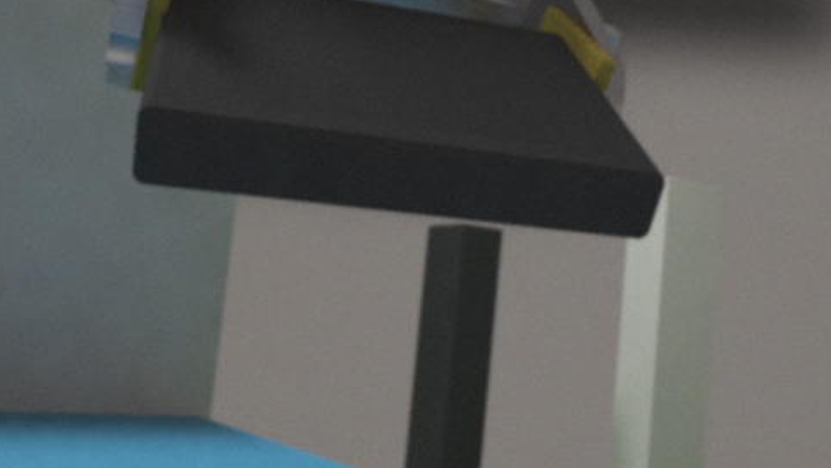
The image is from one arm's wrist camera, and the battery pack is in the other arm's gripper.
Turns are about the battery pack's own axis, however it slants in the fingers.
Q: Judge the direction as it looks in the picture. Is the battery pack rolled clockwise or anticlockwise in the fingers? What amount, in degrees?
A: 6° anticlockwise
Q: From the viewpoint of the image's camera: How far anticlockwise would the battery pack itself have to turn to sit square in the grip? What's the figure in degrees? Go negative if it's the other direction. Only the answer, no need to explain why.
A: -6
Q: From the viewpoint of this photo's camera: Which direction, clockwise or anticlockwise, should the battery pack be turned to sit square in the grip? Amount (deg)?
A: 6° clockwise
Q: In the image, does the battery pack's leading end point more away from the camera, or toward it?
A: toward
